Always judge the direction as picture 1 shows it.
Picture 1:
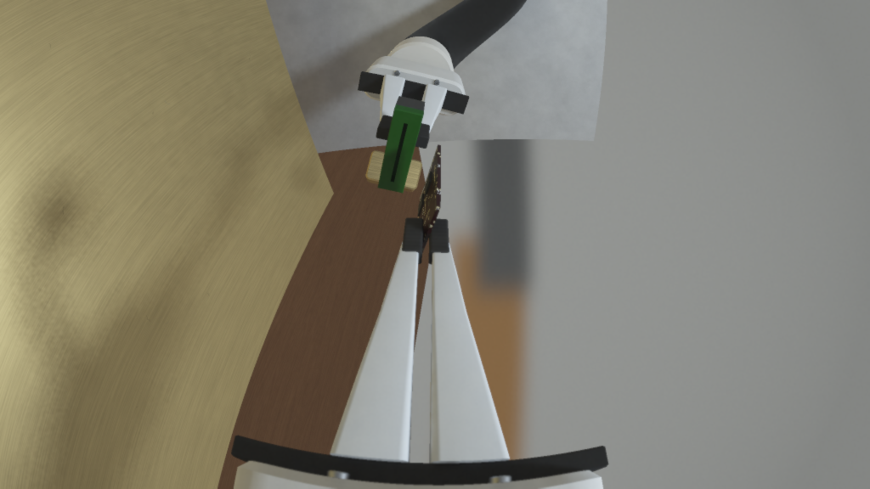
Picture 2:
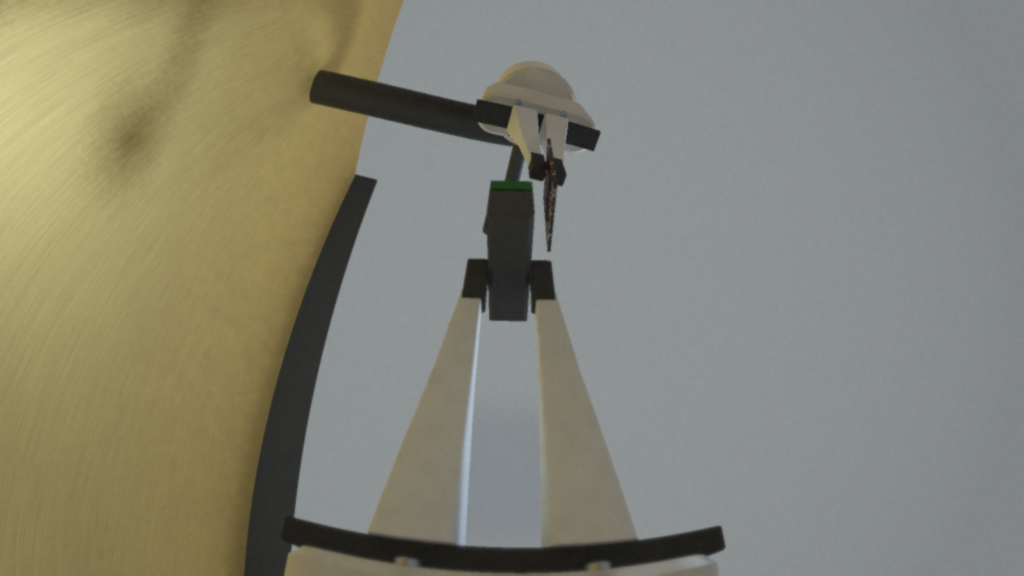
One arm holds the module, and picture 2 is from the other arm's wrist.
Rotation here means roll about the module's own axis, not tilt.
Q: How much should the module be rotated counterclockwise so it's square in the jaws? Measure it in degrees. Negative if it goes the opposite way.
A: 13.2
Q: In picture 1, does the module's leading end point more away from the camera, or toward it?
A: Away
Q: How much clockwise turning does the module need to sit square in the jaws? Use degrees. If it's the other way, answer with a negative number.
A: -13.2
